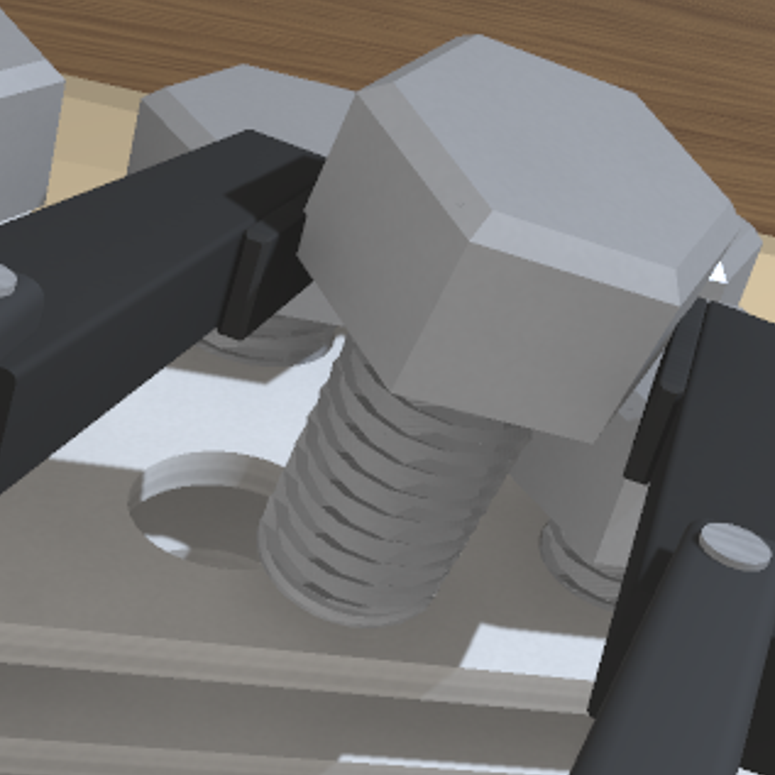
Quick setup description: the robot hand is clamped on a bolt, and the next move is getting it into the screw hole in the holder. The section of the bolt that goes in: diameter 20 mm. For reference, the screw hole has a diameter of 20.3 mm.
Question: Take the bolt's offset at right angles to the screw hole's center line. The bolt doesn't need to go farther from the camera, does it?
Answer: Yes, it does.
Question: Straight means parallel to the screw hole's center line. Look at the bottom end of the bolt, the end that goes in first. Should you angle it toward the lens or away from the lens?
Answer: toward
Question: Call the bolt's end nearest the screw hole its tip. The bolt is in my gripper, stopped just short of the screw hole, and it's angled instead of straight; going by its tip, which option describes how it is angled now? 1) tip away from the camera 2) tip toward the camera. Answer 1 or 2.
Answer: 1
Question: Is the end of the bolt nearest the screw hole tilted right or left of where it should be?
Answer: left
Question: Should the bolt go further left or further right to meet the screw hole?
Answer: left
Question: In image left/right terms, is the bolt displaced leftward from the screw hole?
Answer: No
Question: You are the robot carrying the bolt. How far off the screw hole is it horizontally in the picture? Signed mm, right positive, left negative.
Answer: +12.8 mm
